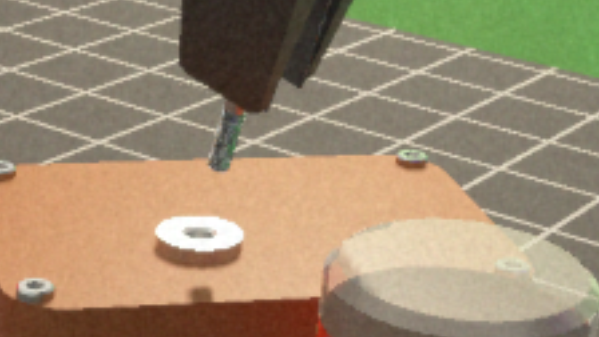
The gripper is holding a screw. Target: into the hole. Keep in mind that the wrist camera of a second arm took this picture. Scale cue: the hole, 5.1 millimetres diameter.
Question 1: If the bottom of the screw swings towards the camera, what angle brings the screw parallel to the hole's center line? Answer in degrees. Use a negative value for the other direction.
18

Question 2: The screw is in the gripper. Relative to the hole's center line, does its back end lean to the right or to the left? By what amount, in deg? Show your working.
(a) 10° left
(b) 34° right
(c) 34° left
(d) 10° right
Bottom at [218, 165]
10 mm back along its center line: [232, 119]
If it were straight, that would be at [221, 109]
The difference has a component of 11.0 px to the right
At about 5.99 px/mm, that's 11.0 / 5.99 = 1.8 mm
Its back end leans asin(1.8 / 10) = 10° that way, so its bottom points to the left
So: d

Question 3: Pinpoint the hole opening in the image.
[199, 232]

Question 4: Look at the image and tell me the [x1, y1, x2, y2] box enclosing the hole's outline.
[185, 226, 214, 238]

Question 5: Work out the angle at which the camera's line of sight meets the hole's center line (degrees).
67

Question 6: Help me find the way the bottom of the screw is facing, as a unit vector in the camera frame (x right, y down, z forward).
[-0.22, 0.65, 0.73]

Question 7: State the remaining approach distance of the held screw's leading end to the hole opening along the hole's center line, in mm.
13.3 mm

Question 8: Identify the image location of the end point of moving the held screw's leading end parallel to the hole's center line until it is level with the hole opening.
[214, 238]
